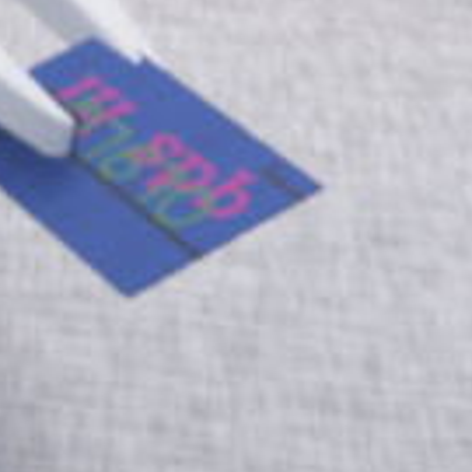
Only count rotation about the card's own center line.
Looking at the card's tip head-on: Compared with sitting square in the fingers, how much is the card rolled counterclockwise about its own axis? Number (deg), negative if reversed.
+21
